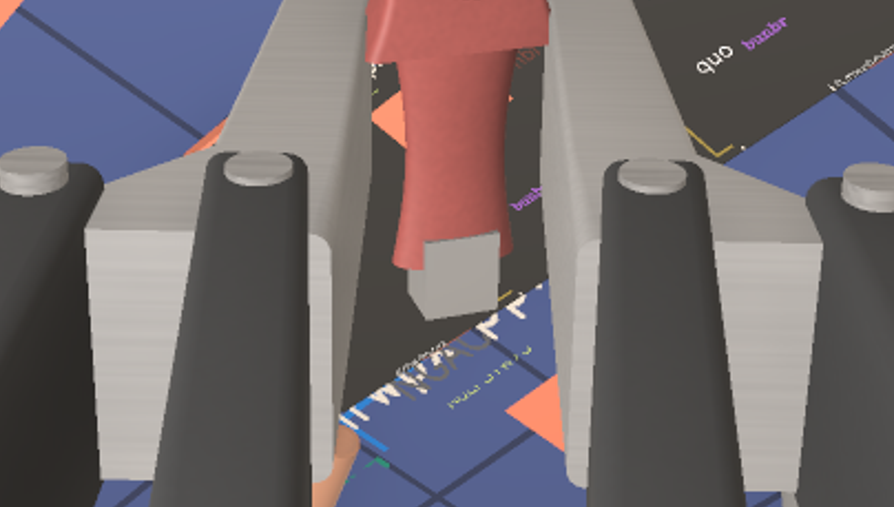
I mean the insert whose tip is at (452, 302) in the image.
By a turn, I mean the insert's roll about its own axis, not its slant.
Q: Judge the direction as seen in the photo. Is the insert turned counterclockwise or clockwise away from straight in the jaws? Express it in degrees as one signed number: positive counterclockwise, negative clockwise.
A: 20

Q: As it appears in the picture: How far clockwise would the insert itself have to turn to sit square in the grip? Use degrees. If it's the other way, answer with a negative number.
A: 20

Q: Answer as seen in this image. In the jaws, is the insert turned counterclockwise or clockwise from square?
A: Counterclockwise

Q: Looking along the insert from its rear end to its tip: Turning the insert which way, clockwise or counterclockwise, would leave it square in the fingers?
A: Clockwise
